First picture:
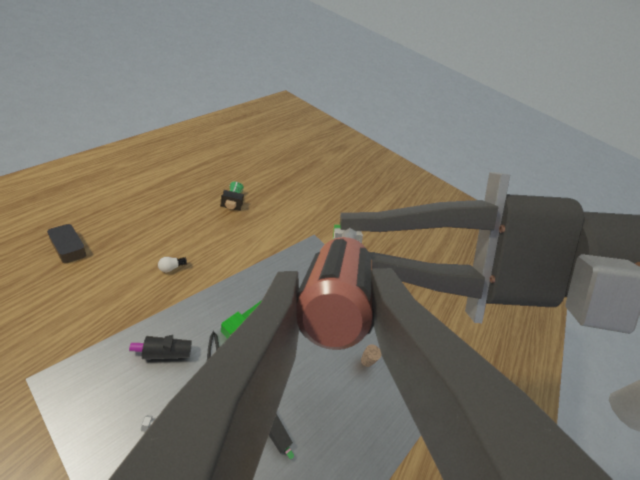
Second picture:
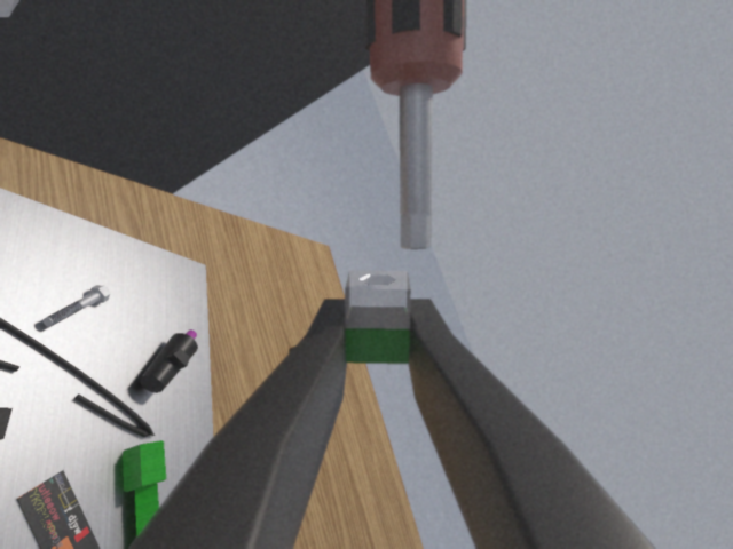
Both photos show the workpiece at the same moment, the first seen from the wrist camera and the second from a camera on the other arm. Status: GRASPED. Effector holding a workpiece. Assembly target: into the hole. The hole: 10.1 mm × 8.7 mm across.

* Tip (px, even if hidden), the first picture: [349, 235]
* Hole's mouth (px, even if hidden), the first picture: [347, 248]
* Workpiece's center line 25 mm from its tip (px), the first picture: [347, 248]
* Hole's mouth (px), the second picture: [378, 279]
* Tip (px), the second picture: [415, 248]
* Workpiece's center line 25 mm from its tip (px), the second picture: [415, 160]
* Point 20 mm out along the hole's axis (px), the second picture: [378, 213]
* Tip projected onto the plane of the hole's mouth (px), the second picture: [414, 279]
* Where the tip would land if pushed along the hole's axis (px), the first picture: [348, 231]
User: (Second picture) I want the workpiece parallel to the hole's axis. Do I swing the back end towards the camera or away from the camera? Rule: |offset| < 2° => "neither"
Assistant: Towards
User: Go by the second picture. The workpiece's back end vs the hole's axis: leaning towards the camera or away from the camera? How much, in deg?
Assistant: 7° away
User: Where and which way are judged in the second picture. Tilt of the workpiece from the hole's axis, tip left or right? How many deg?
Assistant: 2° right
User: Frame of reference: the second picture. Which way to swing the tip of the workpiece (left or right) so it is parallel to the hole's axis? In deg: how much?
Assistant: 2° left
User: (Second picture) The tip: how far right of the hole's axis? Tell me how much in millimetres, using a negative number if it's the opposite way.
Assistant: +11
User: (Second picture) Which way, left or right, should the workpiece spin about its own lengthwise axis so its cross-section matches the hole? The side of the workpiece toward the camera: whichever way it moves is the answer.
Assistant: Left
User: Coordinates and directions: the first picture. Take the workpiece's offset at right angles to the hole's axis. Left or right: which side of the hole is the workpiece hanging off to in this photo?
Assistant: right
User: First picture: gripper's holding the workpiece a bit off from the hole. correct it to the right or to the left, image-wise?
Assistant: to the left
